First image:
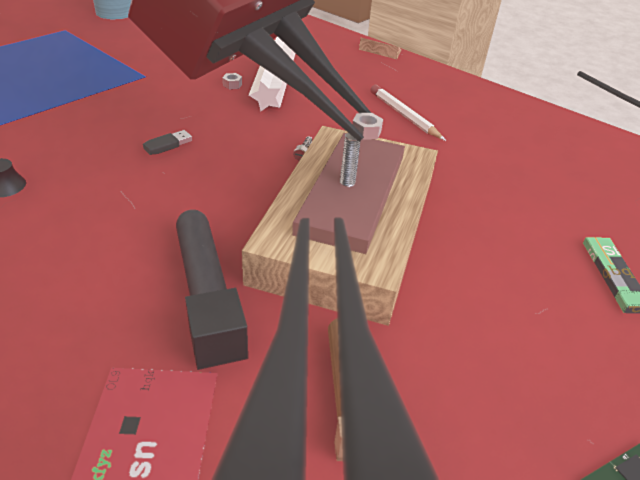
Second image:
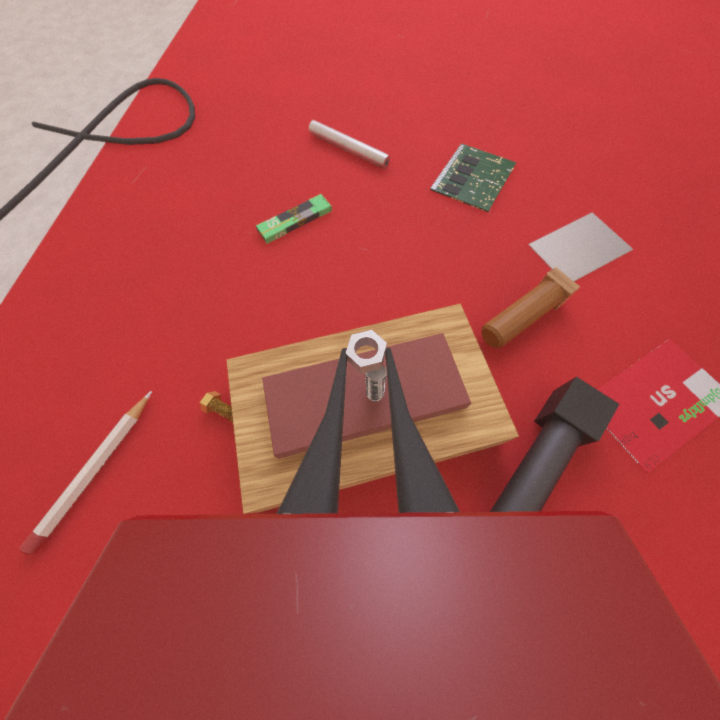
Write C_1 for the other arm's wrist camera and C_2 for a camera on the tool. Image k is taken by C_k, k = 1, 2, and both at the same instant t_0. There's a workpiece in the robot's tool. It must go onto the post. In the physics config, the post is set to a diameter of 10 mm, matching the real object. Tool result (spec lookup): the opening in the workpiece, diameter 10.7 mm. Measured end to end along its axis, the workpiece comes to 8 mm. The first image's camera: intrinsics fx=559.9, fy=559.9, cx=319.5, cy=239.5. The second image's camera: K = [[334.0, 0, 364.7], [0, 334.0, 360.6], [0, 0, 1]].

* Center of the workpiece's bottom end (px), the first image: [366, 132]
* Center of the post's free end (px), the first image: [353, 135]
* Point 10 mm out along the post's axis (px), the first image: [354, 120]
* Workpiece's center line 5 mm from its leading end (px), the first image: [367, 125]
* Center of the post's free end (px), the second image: [375, 370]
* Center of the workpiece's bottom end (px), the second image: [366, 356]
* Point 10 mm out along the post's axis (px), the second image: [376, 362]
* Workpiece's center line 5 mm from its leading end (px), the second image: [366, 351]
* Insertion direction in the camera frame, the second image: [0.02, 0.39, 0.92]
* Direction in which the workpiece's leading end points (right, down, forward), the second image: [0.03, 0.40, 0.91]
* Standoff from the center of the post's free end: 2.6 mm
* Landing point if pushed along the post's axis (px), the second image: [366, 358]
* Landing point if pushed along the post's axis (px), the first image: [365, 136]
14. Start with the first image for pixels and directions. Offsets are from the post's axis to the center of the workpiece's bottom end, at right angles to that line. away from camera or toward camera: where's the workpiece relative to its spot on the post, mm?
away from camera, 1.1 mm
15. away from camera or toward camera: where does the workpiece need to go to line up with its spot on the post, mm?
toward camera, 1.1 mm
